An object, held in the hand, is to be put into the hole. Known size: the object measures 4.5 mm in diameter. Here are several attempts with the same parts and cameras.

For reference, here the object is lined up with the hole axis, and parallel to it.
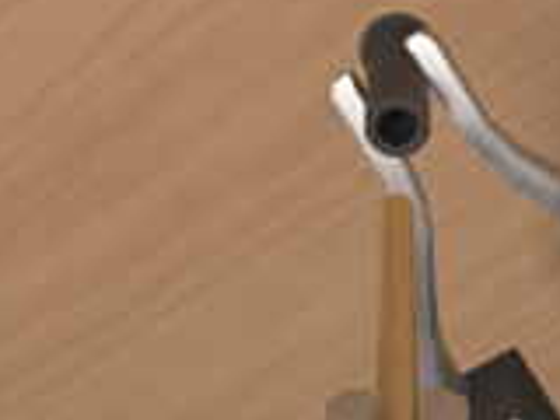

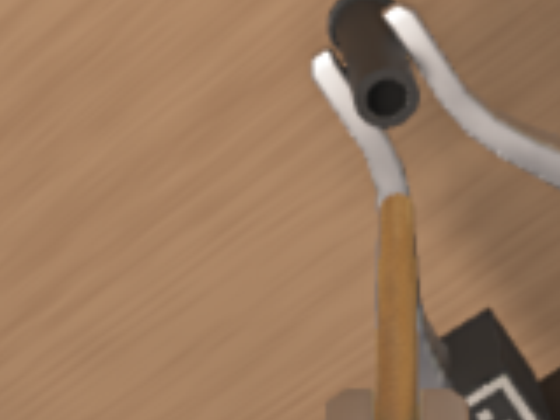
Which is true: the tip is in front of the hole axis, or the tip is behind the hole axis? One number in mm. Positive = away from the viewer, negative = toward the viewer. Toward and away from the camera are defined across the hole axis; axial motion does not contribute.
2

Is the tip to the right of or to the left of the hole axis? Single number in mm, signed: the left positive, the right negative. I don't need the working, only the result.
3
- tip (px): (397, 208)
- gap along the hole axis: 25 mm

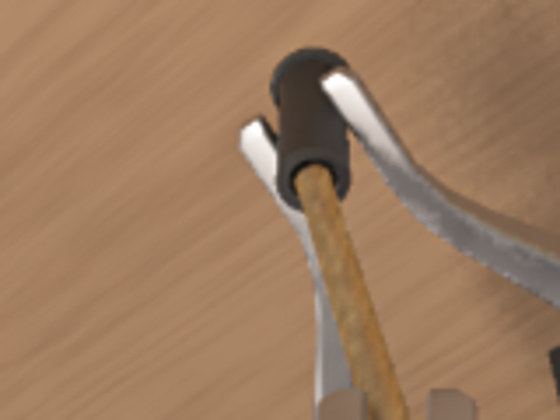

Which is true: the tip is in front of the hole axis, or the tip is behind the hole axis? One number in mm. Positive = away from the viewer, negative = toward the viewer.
-2

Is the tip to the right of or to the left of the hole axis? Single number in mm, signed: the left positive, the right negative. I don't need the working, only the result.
0
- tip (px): (313, 180)
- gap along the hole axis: 3 mm
